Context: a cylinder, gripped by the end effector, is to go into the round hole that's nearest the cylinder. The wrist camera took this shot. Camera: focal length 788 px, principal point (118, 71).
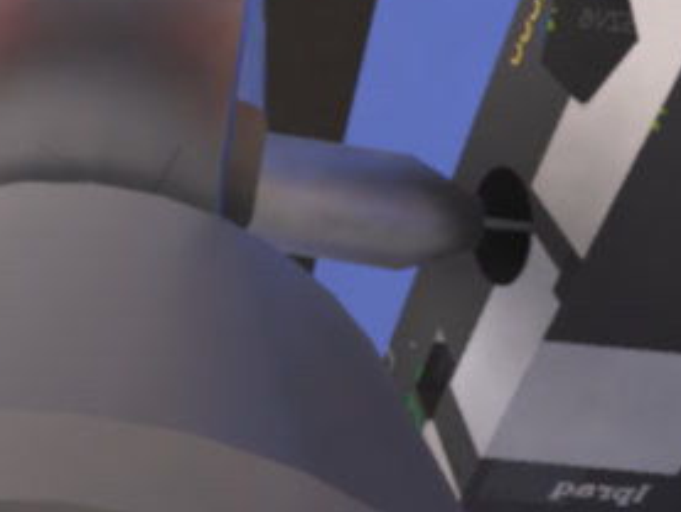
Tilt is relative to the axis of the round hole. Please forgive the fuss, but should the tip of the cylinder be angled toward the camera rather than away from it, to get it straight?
No

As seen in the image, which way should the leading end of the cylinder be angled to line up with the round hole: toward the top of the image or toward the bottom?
top

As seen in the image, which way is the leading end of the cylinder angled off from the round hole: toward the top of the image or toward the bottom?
bottom

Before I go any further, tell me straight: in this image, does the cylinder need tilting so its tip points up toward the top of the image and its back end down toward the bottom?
Yes
